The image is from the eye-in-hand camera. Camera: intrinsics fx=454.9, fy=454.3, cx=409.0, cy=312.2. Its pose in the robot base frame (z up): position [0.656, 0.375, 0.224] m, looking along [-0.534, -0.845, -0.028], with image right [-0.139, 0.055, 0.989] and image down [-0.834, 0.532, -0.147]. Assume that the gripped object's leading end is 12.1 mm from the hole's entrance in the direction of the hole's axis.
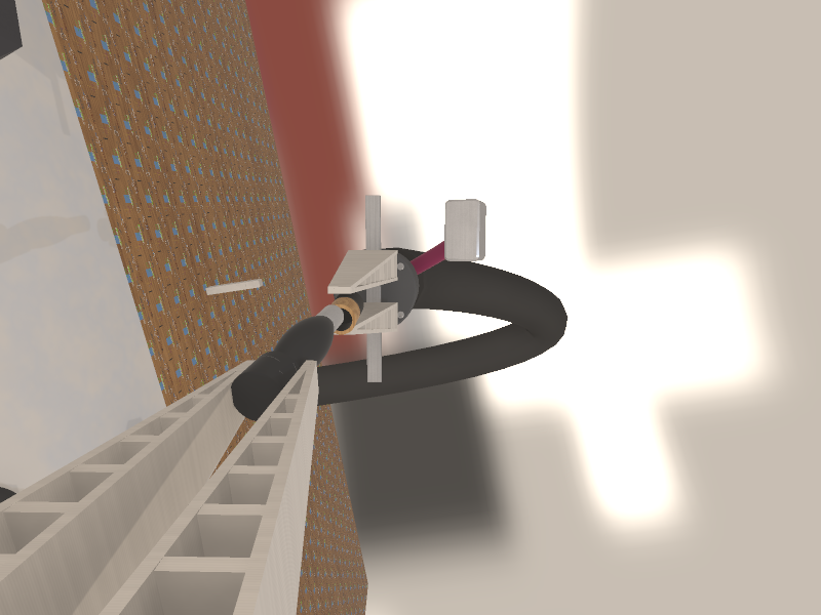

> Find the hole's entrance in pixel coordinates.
(340, 319)
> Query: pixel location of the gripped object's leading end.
(333, 315)
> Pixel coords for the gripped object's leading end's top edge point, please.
(332, 304)
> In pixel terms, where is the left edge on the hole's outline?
(327, 319)
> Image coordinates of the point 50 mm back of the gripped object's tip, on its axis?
(284, 368)
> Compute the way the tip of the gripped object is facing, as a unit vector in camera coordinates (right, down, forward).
[0.13, -0.31, 0.94]
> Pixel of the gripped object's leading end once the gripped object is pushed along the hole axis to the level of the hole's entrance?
(339, 306)
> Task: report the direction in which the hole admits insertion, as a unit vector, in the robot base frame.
[-0.26, -0.96, 0.07]
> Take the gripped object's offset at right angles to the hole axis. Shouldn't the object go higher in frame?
No
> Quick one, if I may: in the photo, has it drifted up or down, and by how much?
Up, 6 mm
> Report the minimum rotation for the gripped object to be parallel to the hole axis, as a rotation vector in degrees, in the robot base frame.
[4, -1, 1]
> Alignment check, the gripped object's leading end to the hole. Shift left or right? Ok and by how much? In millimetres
0 mm
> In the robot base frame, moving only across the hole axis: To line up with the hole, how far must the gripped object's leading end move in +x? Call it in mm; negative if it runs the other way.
-6
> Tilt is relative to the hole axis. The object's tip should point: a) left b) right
a
